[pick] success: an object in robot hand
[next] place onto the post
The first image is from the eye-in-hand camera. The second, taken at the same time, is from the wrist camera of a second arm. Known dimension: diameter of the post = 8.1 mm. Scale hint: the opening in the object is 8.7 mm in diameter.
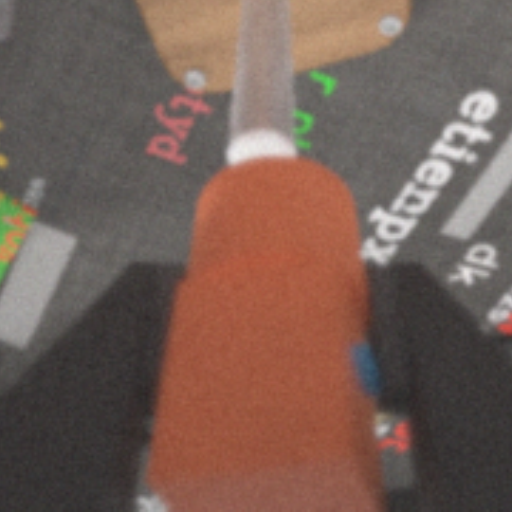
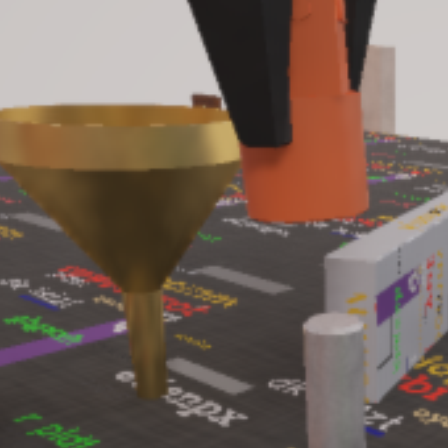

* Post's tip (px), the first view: (261, 160)
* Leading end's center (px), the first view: (276, 216)
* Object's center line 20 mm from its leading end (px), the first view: (275, 360)
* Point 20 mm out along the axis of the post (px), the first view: (258, 280)
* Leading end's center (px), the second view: (309, 212)
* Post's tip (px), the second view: (333, 320)
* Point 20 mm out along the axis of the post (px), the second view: (329, 171)
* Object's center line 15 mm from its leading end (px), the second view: (297, 94)
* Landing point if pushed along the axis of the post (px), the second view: (313, 314)
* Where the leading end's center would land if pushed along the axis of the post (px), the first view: (276, 136)

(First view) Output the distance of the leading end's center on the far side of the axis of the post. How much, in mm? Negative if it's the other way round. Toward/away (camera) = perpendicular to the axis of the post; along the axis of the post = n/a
-3.6

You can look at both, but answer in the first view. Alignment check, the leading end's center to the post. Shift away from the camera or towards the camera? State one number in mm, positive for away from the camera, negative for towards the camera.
+3.6

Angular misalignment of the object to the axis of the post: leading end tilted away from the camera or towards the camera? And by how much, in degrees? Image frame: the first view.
4 degrees away

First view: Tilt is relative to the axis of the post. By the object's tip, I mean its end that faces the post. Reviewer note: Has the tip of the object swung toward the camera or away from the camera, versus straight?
The tip has swung 4° away from the camera.

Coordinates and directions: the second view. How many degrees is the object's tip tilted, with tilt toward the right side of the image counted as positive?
4°

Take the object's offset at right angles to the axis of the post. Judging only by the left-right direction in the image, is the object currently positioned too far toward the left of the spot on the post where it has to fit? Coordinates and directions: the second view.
Yes

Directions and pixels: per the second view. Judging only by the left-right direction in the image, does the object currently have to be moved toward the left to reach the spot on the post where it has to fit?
No
